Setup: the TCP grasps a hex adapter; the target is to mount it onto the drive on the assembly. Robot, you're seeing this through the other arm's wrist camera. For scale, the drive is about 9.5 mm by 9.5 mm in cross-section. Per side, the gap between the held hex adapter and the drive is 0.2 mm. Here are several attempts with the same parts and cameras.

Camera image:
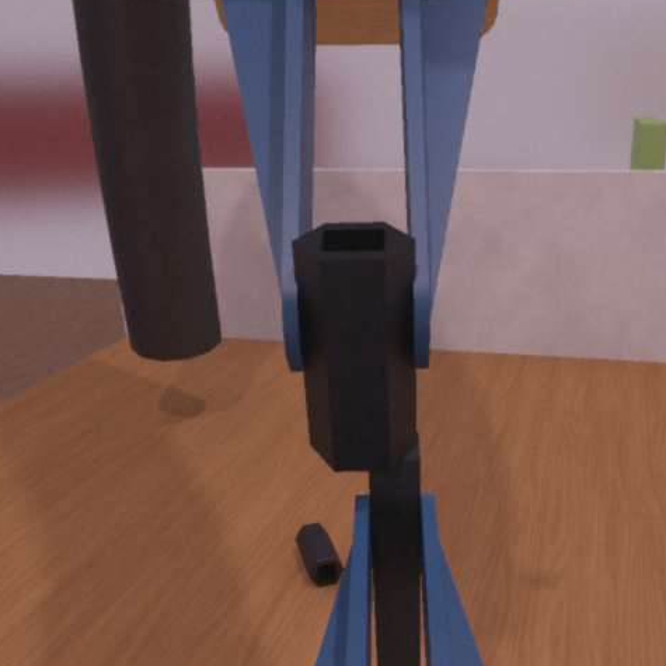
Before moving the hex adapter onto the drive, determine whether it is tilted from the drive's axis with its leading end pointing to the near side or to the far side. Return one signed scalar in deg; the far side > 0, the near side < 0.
0.0

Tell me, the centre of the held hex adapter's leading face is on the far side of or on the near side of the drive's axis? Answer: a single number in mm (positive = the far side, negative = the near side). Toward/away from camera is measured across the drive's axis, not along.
-0.3

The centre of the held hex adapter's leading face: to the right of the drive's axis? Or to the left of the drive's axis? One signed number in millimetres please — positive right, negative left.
-5.6
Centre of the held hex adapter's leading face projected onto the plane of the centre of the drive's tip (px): [363, 447]
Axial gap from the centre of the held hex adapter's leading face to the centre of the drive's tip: 0.6 mm

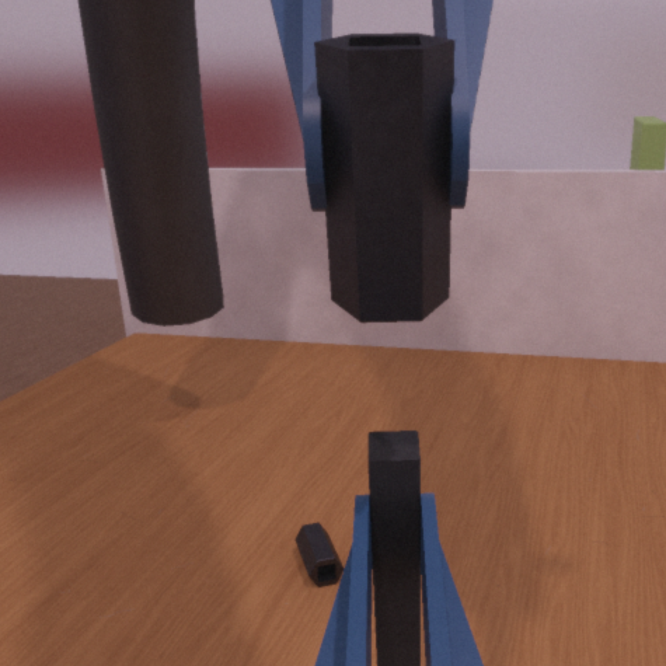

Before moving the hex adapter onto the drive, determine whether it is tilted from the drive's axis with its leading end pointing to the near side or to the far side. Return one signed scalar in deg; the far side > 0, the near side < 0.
0.0

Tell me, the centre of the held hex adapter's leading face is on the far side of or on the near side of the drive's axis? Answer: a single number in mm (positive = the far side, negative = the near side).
0.0

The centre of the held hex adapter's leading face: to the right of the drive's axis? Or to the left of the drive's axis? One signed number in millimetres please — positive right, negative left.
0.0
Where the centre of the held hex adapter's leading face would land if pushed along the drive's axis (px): [393, 445]
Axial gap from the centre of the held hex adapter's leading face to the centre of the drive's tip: 29.1 mm

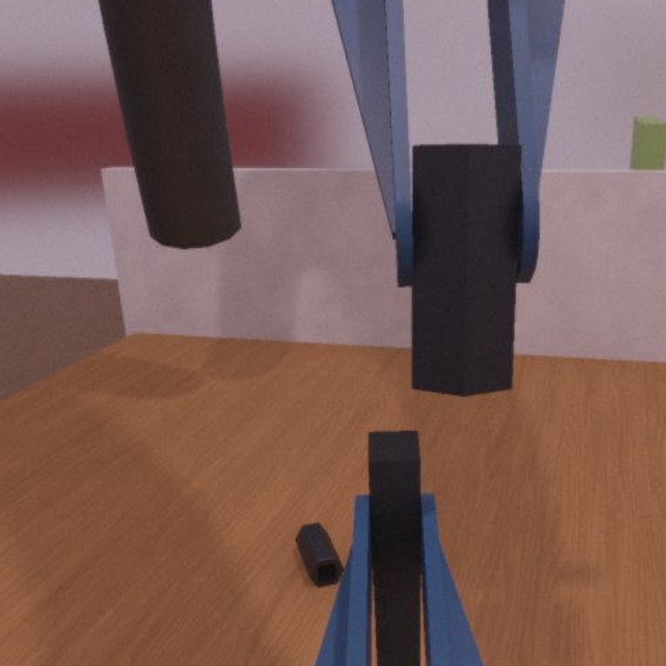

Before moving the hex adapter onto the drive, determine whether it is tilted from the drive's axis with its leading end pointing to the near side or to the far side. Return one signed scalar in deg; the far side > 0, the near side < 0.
-16.3

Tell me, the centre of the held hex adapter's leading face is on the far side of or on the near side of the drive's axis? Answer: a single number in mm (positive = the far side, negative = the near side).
-0.6

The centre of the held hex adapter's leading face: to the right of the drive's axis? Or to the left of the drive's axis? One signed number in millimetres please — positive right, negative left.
11.9
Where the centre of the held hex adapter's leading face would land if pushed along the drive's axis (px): [458, 447]
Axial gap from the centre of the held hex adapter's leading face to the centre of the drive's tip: 13.8 mm

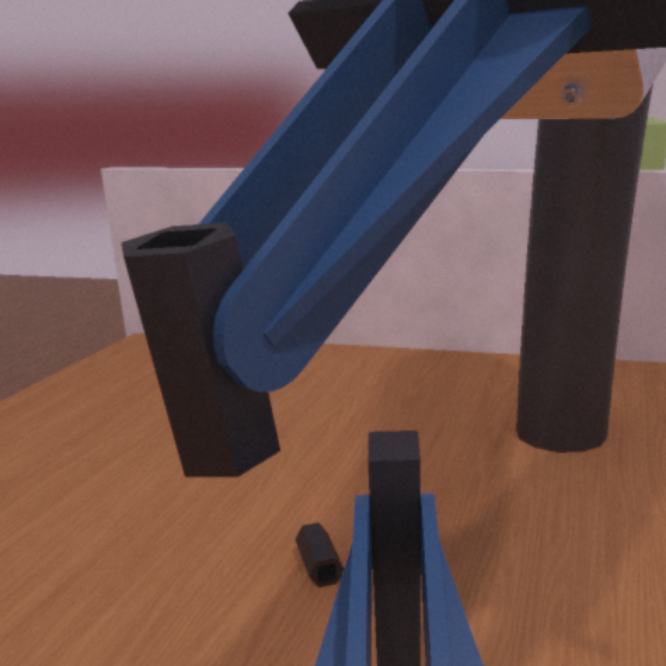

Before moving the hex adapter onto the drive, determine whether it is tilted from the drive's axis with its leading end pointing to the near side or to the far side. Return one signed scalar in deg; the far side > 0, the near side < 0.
-5.5

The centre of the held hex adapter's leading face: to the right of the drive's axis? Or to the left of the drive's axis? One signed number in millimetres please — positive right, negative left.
-29.7
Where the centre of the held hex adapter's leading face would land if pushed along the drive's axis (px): [230, 458]
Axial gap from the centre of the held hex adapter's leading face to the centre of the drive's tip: 1.4 mm

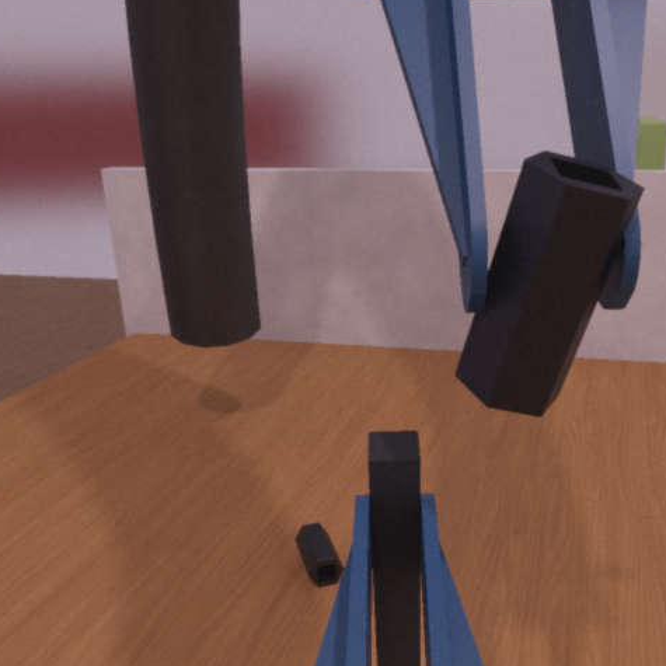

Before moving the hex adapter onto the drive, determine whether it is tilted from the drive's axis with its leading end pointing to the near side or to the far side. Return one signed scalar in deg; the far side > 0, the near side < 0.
0.6

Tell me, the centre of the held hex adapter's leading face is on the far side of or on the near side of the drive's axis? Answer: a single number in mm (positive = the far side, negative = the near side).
2.6

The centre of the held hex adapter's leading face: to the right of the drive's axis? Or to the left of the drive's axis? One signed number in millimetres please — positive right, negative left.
20.3
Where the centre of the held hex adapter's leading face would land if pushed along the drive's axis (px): [503, 440]
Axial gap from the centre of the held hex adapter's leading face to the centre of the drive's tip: 11.6 mm

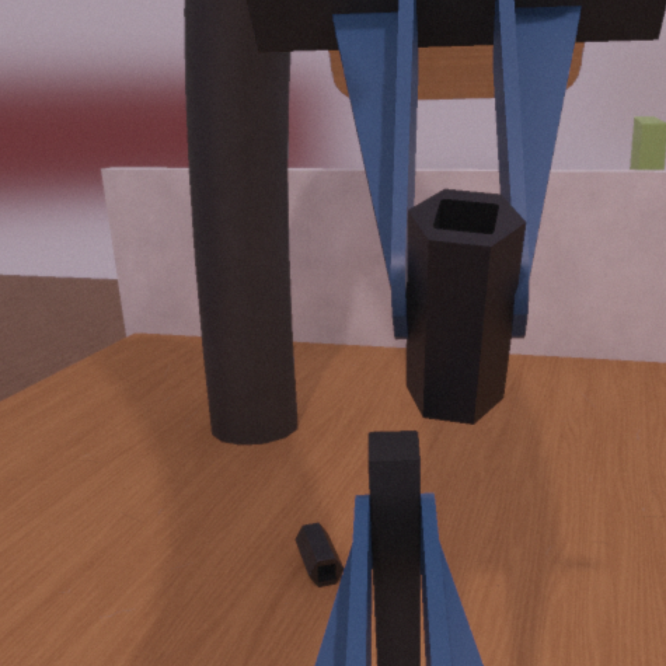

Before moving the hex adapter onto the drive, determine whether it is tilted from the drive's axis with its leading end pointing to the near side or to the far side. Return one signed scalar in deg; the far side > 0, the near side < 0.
11.4

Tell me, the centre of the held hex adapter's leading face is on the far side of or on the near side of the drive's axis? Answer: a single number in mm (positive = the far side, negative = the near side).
14.0

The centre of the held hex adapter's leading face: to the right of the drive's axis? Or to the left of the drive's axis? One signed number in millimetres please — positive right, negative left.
11.5
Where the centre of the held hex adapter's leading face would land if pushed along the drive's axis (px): [454, 405]
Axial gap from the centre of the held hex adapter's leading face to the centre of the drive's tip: 2.9 mm

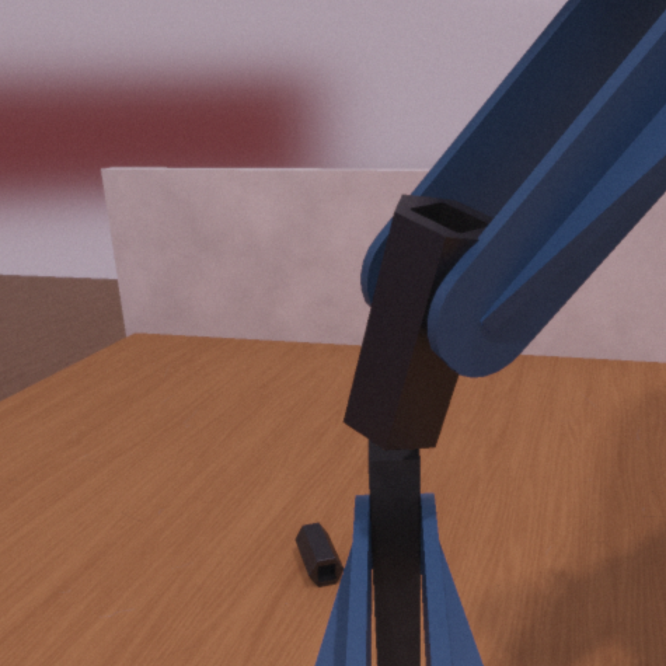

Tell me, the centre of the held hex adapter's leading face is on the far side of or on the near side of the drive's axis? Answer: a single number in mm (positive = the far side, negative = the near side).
0.1

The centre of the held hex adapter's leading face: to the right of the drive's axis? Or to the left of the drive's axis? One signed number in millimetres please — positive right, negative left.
-0.1
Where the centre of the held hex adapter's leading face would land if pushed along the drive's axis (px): [393, 445]
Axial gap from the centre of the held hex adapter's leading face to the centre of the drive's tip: 5.1 mm

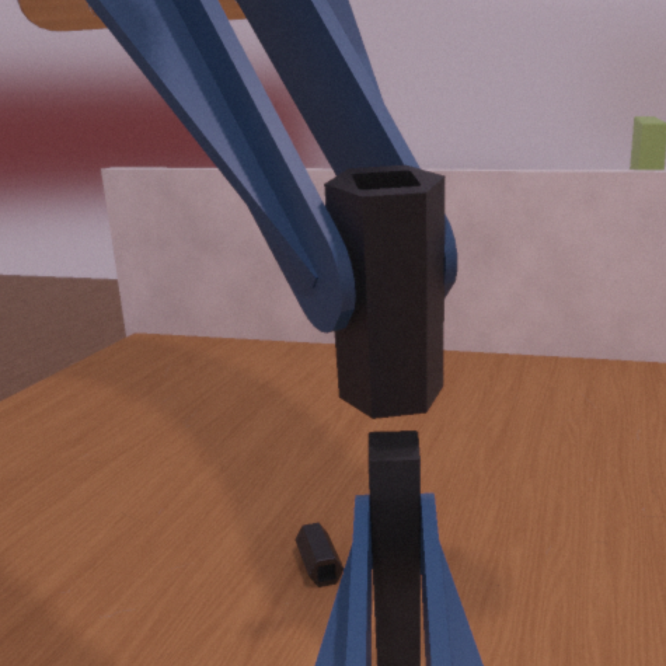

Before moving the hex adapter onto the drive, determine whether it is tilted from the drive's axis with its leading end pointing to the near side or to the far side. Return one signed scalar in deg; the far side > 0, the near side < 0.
-0.9

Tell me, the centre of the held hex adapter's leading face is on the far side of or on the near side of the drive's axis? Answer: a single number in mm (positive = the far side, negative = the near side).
4.8

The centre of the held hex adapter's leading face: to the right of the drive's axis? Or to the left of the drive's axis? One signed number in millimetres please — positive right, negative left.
-0.1
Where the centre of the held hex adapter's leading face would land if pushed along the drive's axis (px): [392, 430]
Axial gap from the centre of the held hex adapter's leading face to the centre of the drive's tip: 8.3 mm
